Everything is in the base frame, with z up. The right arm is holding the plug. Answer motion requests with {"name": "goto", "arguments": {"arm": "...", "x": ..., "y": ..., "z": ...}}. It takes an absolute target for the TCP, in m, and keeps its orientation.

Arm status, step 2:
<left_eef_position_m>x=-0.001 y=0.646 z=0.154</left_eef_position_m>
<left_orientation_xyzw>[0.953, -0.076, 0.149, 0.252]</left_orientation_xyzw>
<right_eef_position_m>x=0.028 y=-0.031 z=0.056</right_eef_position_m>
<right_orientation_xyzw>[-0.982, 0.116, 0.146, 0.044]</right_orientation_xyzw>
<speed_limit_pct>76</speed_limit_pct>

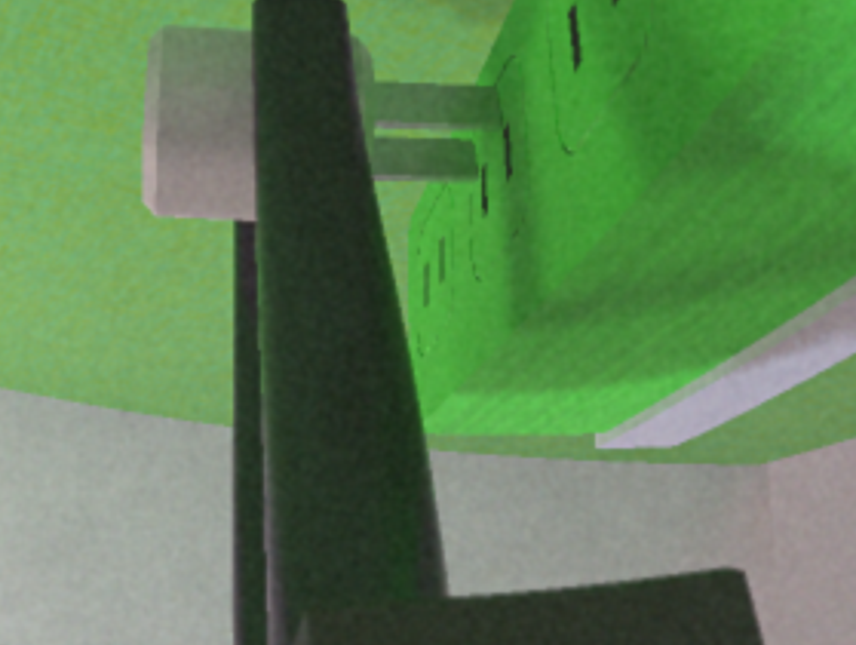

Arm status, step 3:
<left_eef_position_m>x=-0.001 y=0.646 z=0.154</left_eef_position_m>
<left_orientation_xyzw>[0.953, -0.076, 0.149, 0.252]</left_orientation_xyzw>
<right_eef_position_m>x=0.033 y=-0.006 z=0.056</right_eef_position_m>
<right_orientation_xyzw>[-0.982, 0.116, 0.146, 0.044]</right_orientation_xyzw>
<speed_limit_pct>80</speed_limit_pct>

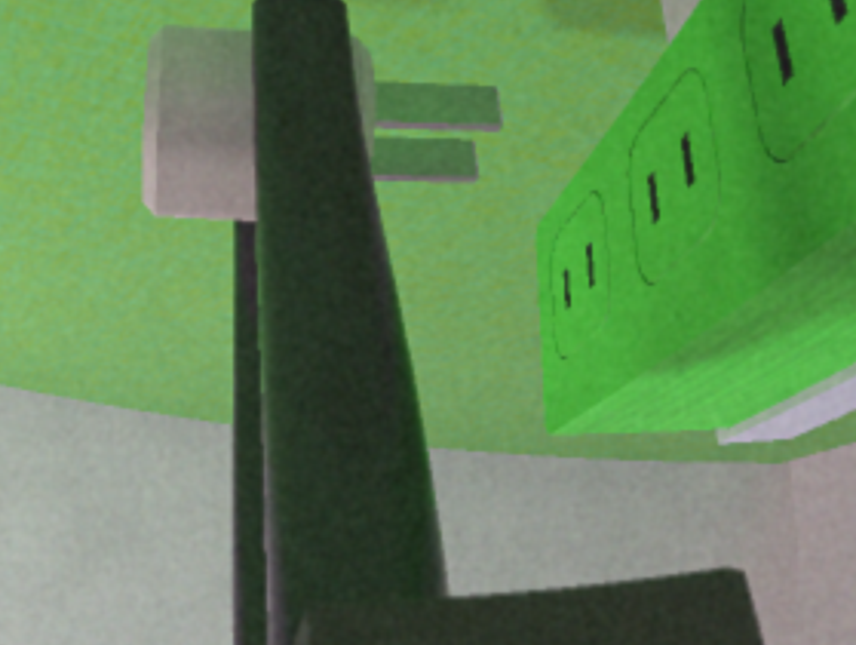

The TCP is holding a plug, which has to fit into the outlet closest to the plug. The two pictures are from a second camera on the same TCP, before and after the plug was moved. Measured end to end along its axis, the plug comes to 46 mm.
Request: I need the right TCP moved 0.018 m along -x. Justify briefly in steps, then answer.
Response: Now at x=0.033 y=-0.006 z=0.056
Move by x=-0.018 y=0.000 z=0.000
x: 0.033 - 0.018 = 0.015
y: -0.006 + 0.000 = -0.006
z: 0.056 + 0.000 = 0.056
=> {"name": "goto", "arguments": {"arm": "right", "x": 0.015, "y": -0.006, "z": 0.056}}

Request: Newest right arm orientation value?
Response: [-0.982, 0.116, 0.146, 0.044]

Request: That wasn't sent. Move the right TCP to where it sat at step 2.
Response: {"name": "goto", "arguments": {"arm": "right", "x": 0.028, "y": -0.031, "z": 0.056}}
